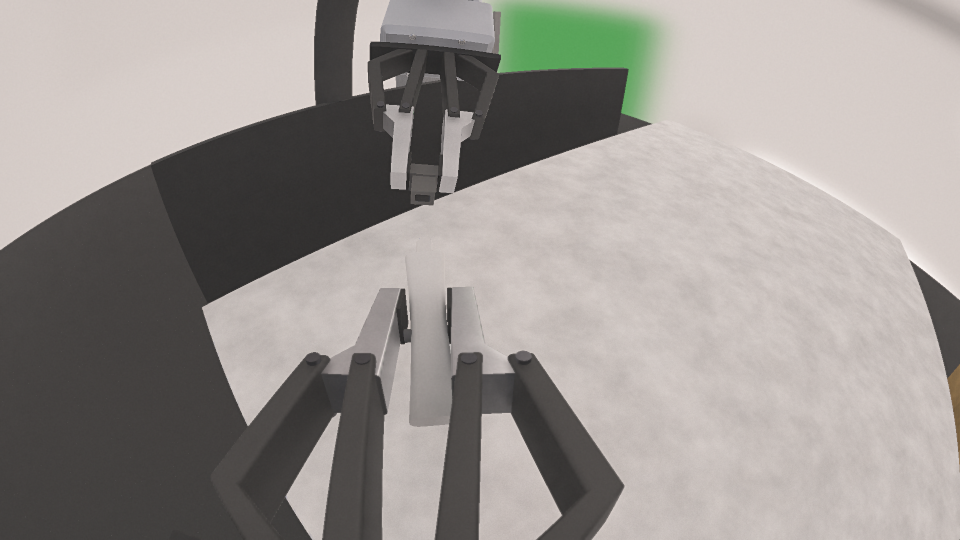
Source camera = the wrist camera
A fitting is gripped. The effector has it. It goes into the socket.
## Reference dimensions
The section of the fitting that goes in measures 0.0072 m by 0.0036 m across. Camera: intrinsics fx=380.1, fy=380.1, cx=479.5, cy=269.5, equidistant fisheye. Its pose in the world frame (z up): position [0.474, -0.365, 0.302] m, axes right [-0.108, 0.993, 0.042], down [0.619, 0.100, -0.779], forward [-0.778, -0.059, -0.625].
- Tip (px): [424, 238]
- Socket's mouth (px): [422, 198]
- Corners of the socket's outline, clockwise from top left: [415, 194], [430, 195], [429, 202], [414, 201]
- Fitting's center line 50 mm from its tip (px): [429, 329]
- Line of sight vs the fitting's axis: 43°
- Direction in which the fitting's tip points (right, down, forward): [-0.13, -0.74, 0.66]
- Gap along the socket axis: 29 mm
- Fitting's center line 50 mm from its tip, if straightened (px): [422, 329]
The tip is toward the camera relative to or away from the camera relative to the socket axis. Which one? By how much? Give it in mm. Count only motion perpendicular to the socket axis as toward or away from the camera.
Away, 1 mm
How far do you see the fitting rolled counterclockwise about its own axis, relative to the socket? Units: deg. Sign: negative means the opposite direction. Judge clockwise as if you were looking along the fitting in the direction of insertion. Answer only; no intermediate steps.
+9
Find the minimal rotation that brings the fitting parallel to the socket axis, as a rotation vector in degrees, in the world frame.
[0, 0, -3]
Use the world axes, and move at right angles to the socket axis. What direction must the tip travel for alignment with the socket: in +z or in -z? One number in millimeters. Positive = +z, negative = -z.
+1
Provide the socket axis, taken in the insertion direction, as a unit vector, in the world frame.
[-0.97, -0.20, 0.16]
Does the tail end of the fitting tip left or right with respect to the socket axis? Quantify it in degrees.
Right, 3°
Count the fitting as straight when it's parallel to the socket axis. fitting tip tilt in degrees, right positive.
-3
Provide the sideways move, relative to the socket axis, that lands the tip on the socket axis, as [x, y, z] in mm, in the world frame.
[0.4, -1.5, 0.7]
